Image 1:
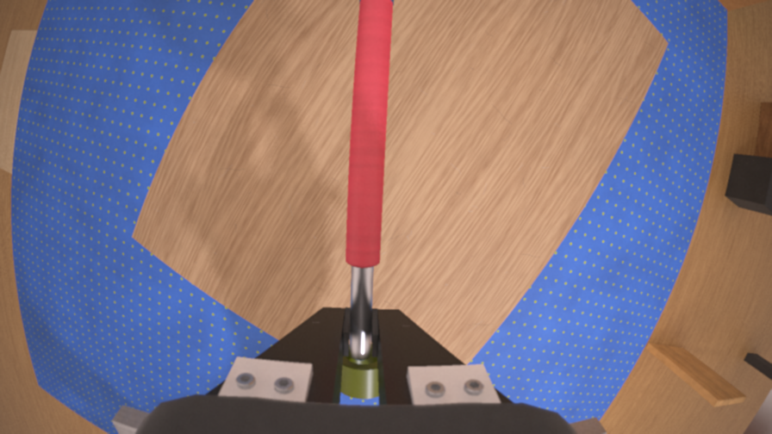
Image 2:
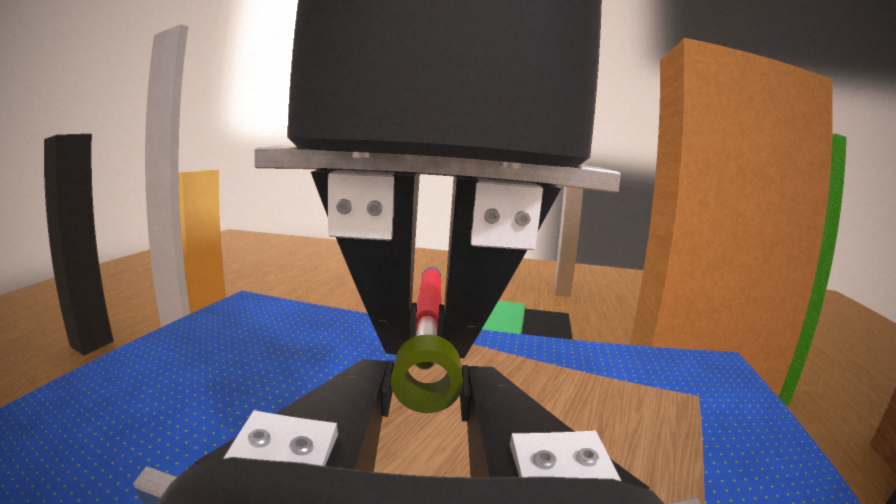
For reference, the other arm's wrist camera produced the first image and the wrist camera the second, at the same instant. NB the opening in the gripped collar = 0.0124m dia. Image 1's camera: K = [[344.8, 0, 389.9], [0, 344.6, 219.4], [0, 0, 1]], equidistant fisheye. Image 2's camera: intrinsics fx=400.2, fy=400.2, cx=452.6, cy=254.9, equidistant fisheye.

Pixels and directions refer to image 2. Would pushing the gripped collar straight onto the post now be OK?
Yes. It's lined up and straight, so guide it straight on.
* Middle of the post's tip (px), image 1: (360, 356)
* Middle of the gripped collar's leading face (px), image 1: (363, 355)
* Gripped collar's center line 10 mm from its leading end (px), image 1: (362, 378)
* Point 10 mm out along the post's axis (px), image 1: (359, 380)
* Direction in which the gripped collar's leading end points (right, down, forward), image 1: [0.05, -0.99, -0.12]
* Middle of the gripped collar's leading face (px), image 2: (427, 364)
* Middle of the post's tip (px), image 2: (424, 360)
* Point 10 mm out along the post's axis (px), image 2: (423, 374)
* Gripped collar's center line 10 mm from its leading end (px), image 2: (427, 379)
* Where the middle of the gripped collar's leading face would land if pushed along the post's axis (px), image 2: (427, 364)
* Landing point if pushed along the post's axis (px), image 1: (363, 354)

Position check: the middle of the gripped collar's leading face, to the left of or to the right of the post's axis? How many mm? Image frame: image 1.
1.0 mm right

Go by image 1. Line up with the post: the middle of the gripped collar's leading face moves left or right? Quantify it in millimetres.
1.0 mm left
